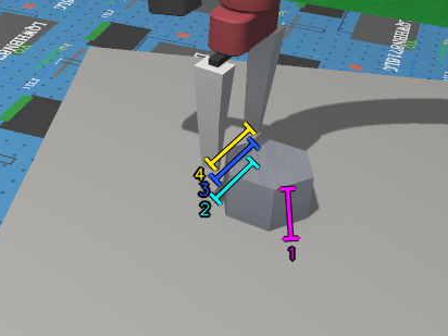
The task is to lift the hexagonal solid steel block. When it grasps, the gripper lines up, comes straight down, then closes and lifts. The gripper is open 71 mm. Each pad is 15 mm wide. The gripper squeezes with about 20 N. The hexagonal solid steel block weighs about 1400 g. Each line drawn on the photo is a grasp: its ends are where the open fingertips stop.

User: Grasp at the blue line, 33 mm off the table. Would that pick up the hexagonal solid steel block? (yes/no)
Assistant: no
